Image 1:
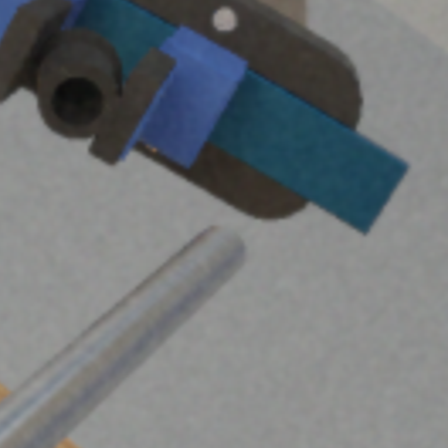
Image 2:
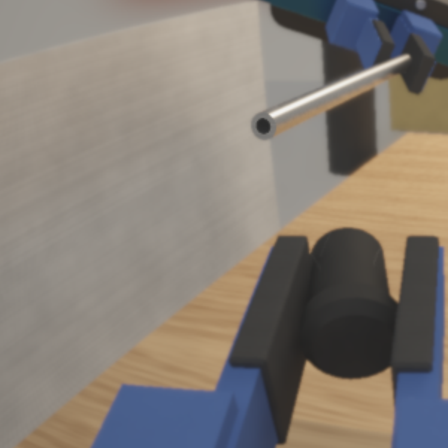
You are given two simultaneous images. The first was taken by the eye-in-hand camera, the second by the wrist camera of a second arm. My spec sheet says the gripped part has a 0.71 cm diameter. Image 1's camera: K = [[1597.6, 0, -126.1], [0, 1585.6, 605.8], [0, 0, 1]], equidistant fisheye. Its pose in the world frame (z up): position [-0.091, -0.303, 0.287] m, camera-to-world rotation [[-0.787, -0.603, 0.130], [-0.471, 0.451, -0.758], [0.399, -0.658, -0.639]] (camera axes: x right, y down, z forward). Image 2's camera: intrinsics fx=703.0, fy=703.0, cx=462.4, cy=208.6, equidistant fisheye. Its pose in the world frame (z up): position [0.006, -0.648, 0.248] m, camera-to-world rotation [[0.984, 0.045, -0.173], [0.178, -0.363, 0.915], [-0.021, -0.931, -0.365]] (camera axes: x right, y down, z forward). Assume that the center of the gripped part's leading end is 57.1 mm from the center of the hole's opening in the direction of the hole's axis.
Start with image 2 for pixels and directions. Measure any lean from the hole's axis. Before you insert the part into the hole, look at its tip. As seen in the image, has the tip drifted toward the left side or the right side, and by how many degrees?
The left side, 23 degrees
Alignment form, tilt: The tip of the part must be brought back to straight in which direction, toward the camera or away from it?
The tip must be brought back 8° away from the camera.
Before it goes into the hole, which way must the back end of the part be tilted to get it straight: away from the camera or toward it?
The back end must be tilted 8° toward the camera.
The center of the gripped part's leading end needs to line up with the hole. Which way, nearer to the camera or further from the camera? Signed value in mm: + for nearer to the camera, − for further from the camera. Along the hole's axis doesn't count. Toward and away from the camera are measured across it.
0
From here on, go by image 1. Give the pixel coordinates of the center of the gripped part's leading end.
(220, 251)
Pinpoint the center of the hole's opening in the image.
(77, 101)
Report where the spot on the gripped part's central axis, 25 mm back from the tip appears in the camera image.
(151, 313)
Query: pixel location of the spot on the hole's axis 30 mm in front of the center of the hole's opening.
(80, 150)
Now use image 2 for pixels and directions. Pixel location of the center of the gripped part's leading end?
(263, 126)
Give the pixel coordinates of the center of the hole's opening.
(347, 259)
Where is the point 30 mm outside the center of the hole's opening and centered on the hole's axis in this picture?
(342, 181)
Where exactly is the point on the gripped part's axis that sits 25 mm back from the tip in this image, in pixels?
(303, 107)
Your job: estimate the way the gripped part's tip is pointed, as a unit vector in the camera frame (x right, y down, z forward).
[-0.19, 0.31, -0.93]
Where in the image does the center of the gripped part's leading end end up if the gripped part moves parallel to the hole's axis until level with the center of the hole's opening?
(240, 253)
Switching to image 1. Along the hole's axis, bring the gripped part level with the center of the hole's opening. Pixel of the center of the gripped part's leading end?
(187, 138)
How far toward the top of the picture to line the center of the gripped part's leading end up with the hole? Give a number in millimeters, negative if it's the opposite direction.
+5
